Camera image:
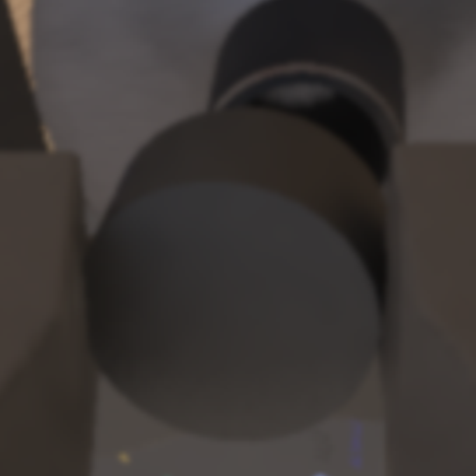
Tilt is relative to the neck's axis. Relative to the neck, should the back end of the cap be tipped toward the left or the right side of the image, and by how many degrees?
Toward the right side, 5 degrees

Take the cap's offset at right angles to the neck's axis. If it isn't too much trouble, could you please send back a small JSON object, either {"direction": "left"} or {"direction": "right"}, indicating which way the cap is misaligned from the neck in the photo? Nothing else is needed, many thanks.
{"direction": "left"}

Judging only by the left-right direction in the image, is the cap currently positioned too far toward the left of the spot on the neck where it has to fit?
Yes
